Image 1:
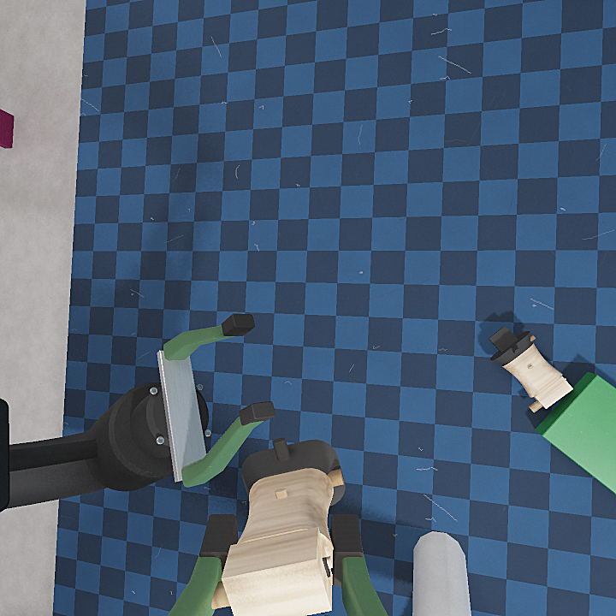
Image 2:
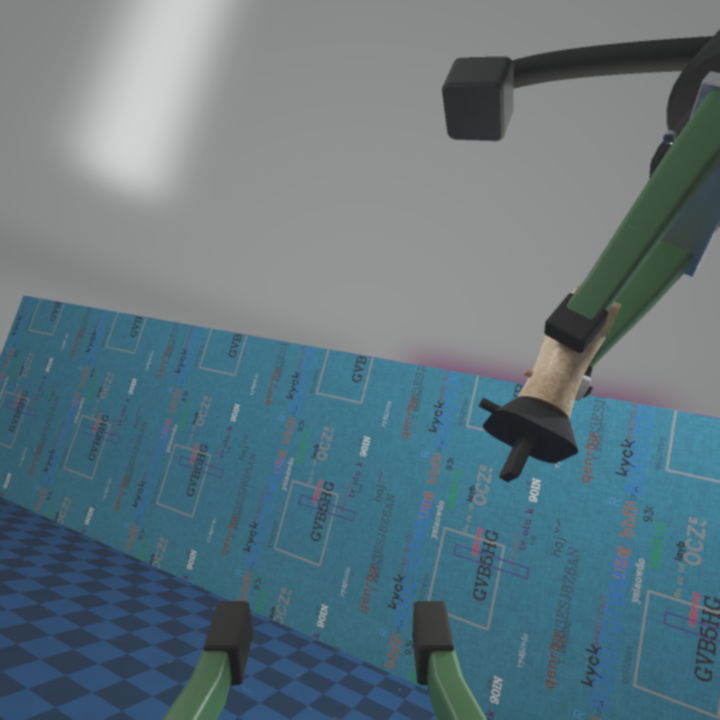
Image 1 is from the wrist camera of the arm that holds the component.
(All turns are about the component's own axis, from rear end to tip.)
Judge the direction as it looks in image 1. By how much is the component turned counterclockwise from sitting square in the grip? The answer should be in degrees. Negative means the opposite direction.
15

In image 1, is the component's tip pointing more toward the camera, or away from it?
Away

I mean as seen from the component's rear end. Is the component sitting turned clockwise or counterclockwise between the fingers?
Counterclockwise

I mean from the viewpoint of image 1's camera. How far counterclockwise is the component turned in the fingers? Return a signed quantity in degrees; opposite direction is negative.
15
